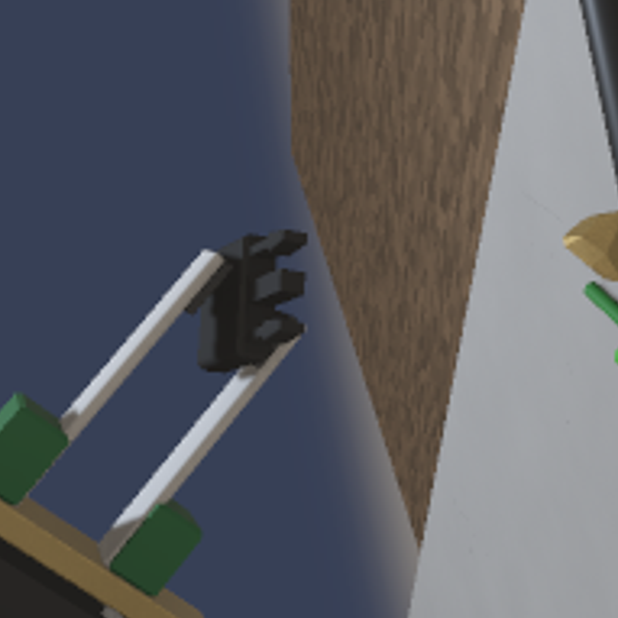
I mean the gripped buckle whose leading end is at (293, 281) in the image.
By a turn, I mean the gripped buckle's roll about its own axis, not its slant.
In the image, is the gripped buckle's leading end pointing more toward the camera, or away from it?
Toward

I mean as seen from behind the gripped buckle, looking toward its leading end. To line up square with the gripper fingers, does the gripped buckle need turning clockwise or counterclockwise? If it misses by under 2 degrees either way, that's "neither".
Counterclockwise
